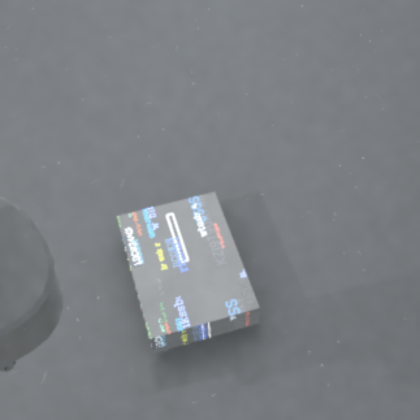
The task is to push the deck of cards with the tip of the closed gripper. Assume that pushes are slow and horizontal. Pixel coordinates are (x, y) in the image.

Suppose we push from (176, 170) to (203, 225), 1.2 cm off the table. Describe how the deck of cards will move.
It slides, and turns clockwise by about 15° (seen from above).
